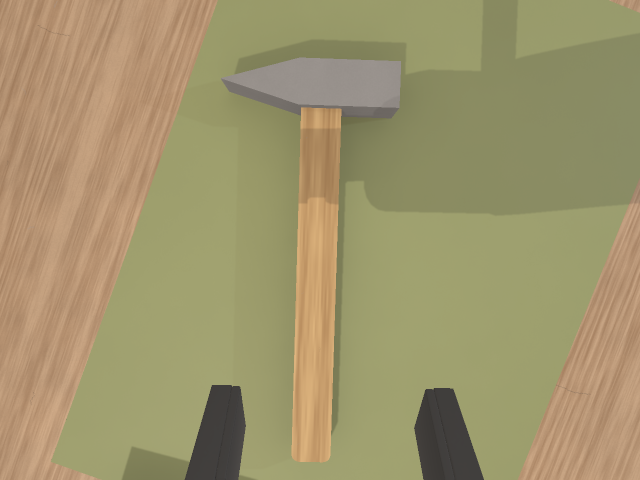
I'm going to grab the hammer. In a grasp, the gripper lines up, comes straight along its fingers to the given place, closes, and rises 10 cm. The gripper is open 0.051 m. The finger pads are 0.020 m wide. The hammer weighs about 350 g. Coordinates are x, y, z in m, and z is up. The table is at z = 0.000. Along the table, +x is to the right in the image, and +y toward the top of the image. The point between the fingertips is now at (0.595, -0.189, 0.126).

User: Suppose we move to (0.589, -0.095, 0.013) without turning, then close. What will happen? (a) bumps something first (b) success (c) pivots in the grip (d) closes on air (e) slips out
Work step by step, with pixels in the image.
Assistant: Open fingertips: (263, 146) and (358, 148)
Their height above the table: 0.013 m
Way in: clear.
The fingers overlap it by 0.013 m from their tips.
Width at the pads: 0.021 m
Once gripped, the pads press on it head-on.
Weight: about 350 g
Center of mass: (326, 113)
The pads can hold that.
Answer: b

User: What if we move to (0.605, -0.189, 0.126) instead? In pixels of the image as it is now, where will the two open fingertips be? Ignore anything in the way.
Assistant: (276, 405) and (451, 408)

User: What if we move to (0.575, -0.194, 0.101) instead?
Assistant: (196, 390) and (344, 392)

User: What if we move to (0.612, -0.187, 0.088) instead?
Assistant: (304, 359) and (439, 361)

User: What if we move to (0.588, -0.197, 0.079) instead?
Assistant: (244, 377) and (372, 379)

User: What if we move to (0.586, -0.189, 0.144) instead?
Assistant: (193, 436) and (397, 439)

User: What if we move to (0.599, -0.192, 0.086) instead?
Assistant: (268, 370) and (402, 372)
